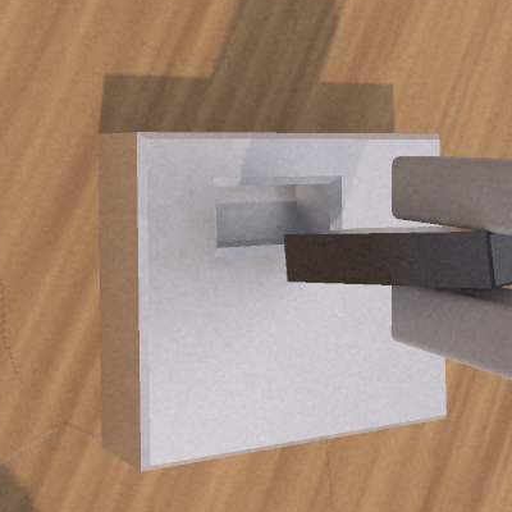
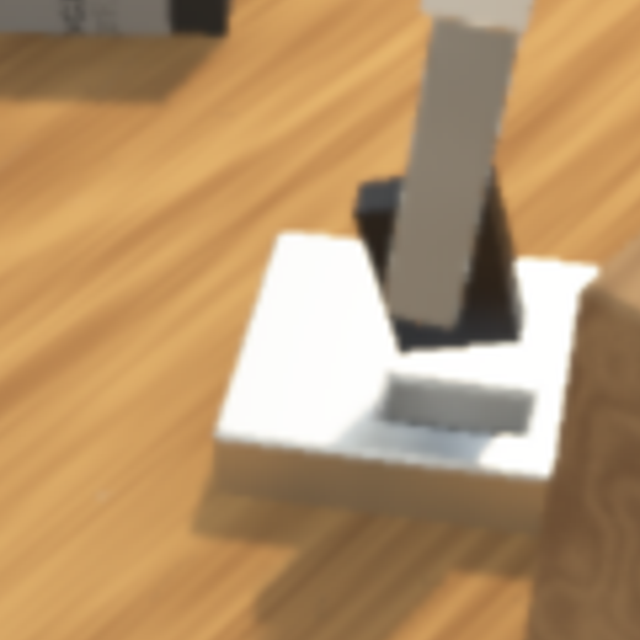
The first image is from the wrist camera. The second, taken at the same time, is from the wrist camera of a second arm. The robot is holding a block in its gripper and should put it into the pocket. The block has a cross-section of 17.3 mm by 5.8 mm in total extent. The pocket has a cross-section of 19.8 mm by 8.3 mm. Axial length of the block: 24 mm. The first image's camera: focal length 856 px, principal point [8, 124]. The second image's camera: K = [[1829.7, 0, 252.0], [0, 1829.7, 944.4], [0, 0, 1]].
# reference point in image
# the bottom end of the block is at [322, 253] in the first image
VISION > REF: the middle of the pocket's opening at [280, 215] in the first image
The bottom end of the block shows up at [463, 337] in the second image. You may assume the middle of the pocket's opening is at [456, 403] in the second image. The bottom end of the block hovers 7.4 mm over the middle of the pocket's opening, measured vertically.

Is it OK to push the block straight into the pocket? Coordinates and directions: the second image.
No. Tilt the block's tail end 15.6° to the right and 3.3° away from the viewer, pivoting on its leading end. Shift the block 4.5 mm toward the viewer. Then push it straight in.
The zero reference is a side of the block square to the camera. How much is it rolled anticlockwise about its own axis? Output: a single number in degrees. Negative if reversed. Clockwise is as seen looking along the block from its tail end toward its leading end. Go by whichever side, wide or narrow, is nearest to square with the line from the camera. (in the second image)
-19.2
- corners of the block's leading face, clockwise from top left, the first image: [281, 234], [356, 228], [359, 270], [285, 281]
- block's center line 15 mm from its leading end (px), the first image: [439, 254]
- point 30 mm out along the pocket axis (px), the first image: [475, 232]
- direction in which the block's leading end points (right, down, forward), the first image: [-0.62, 0.11, 0.78]
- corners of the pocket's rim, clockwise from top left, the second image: [390, 374], [533, 392], [525, 434], [379, 415]
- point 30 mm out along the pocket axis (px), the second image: [473, 212]
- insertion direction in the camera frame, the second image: [0.03, 0.53, 0.85]
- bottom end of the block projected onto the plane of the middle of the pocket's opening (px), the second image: [459, 381]
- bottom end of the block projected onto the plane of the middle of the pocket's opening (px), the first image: [283, 248]
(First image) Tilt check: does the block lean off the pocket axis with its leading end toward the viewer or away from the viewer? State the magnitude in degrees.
14.6° toward
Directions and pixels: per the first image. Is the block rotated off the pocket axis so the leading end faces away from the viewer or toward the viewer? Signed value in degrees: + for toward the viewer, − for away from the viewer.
14.6
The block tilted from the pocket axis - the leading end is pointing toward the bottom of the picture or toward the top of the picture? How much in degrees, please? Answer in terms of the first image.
6.6° down
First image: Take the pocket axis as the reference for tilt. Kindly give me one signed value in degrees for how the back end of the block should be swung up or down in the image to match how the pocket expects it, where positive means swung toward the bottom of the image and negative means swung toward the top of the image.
+6.6°
